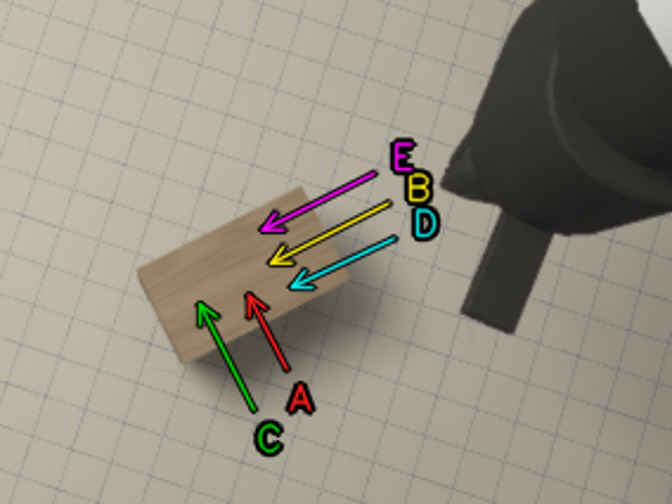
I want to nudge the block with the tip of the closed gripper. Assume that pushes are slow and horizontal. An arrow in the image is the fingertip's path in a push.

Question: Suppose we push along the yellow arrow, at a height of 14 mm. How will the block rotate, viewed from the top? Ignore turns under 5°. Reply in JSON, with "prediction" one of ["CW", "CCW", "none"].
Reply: {"prediction": "none"}
